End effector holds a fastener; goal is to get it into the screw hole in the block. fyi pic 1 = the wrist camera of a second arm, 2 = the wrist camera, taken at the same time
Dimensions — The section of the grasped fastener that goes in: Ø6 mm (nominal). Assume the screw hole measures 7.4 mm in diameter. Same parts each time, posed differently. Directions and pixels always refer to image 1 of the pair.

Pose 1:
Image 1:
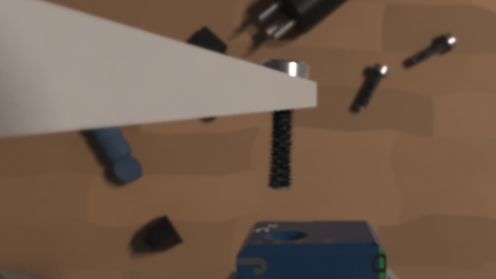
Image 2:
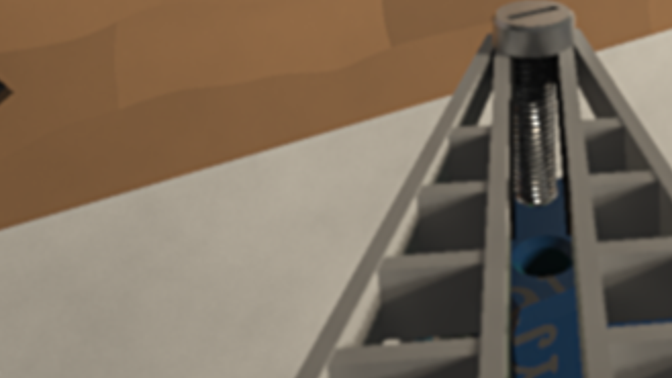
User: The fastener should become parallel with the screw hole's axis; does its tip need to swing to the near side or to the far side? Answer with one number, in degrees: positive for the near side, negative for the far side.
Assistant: -2

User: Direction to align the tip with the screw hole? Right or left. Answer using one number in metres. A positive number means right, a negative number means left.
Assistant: 0.0013

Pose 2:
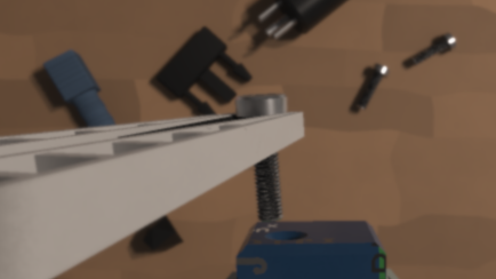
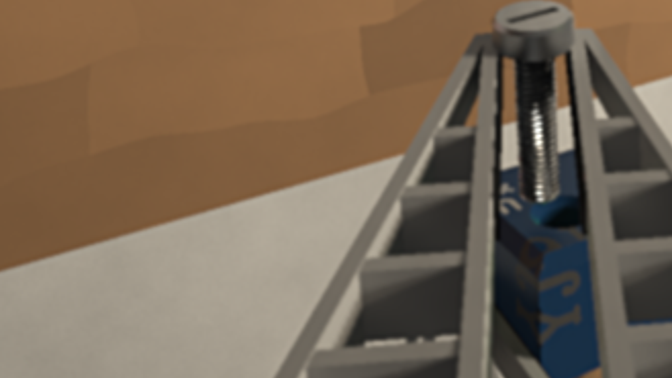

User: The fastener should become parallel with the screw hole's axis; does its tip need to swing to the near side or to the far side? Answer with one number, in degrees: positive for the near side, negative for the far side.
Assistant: 5

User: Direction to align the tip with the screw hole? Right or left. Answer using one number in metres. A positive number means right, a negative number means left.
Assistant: 0.0036

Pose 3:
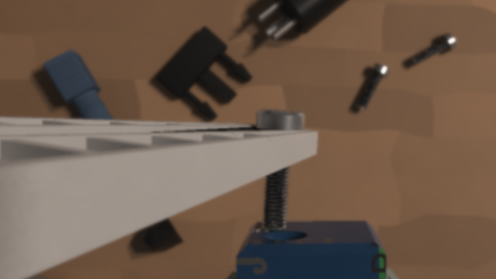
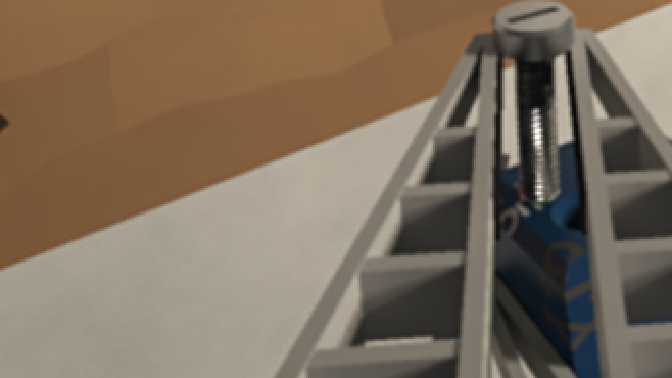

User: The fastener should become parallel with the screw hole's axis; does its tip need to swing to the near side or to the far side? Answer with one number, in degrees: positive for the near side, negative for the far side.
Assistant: 3

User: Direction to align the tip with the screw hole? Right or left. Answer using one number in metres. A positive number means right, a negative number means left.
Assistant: 0.0029

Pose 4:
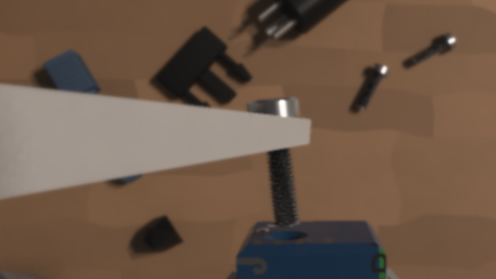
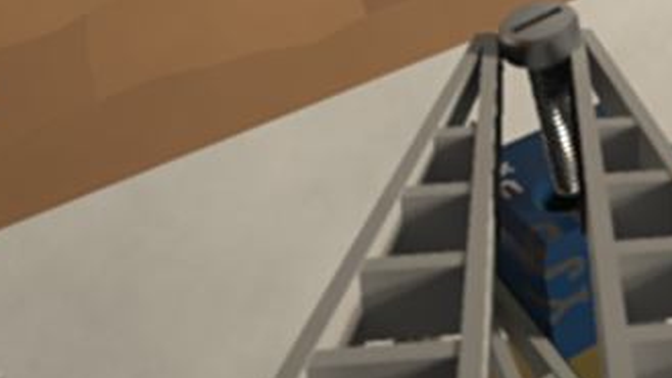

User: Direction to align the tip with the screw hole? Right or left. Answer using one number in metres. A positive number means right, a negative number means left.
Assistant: -0.0002
